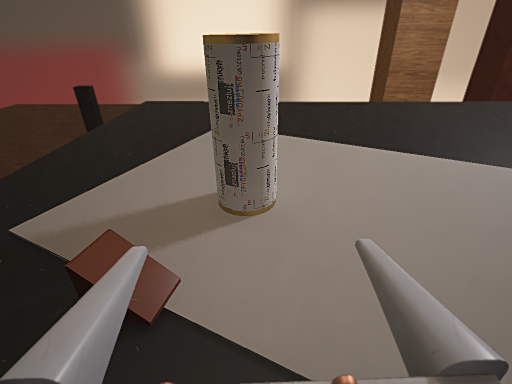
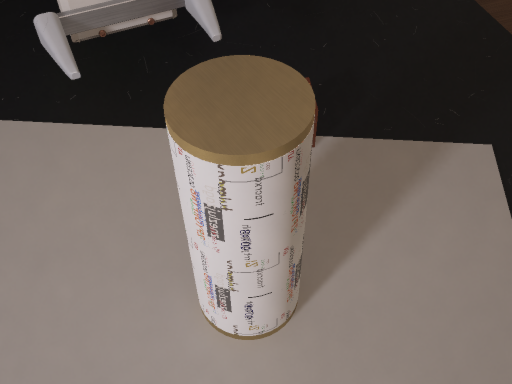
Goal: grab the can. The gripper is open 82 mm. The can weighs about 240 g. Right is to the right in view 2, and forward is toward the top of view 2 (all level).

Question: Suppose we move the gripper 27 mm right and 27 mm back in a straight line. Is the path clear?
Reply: Yes.
